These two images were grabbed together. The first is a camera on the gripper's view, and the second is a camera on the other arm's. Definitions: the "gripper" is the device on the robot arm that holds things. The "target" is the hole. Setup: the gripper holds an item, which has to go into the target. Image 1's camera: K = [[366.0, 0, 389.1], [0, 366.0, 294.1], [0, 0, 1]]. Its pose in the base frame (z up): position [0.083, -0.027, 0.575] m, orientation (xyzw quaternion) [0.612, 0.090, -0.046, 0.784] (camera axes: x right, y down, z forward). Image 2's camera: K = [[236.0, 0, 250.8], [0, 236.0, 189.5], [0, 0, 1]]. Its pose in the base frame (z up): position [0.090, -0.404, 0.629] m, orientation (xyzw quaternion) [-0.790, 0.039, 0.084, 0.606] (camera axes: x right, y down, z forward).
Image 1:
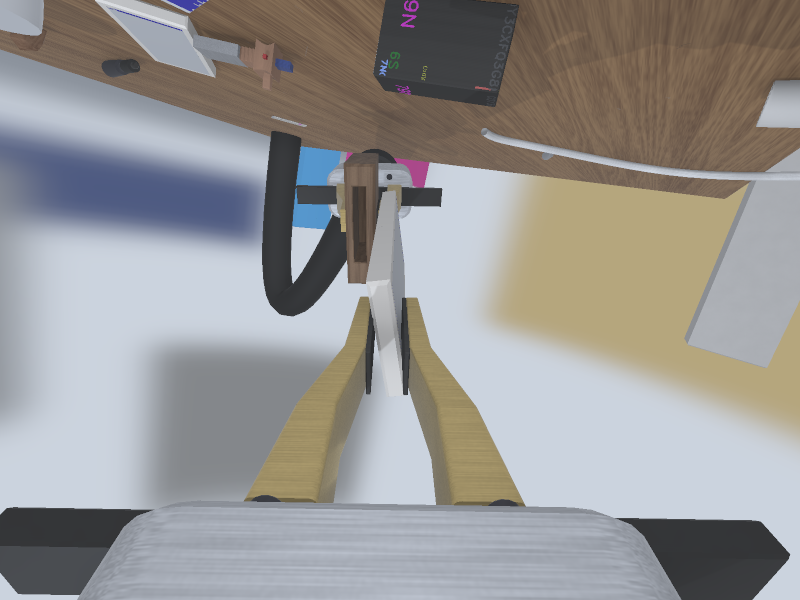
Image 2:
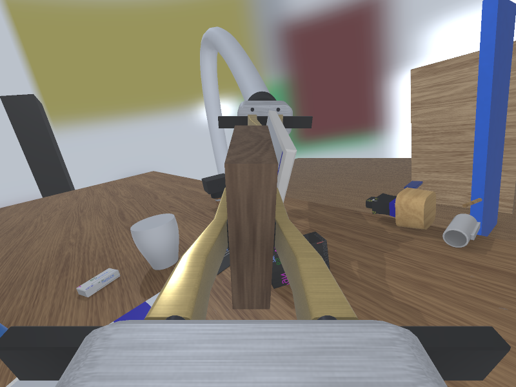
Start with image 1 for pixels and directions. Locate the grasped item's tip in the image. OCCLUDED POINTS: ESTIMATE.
(394, 229)
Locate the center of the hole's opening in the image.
(359, 226)
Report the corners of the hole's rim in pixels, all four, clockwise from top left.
(352, 186), (365, 186), (366, 262), (354, 262)
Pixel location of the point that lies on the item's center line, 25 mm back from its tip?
(393, 244)
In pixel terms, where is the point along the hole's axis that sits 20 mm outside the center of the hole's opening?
(357, 236)
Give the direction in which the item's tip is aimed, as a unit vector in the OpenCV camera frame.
[0.03, -0.48, 0.88]
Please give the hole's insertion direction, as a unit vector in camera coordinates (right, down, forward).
[0.01, -0.45, 0.89]
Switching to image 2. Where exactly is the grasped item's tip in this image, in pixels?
(283, 184)
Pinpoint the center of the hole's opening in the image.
(250, 187)
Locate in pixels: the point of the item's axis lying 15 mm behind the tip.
(280, 174)
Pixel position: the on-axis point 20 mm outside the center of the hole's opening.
(250, 174)
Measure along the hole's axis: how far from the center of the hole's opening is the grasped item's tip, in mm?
4 mm
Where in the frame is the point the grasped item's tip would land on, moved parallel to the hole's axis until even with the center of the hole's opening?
(283, 186)
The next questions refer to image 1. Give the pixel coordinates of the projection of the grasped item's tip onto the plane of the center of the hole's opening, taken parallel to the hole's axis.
(394, 227)
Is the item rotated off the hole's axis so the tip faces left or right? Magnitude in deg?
1° right
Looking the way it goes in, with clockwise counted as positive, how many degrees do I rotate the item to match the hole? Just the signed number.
+8
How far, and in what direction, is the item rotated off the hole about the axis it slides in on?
8 degrees counterclockwise
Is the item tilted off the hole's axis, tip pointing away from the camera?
No
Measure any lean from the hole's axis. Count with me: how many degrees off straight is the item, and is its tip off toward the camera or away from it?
2 degrees, toward the camera.
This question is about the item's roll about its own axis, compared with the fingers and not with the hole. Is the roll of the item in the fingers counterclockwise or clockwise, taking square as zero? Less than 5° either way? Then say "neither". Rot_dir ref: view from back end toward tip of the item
Counterclockwise
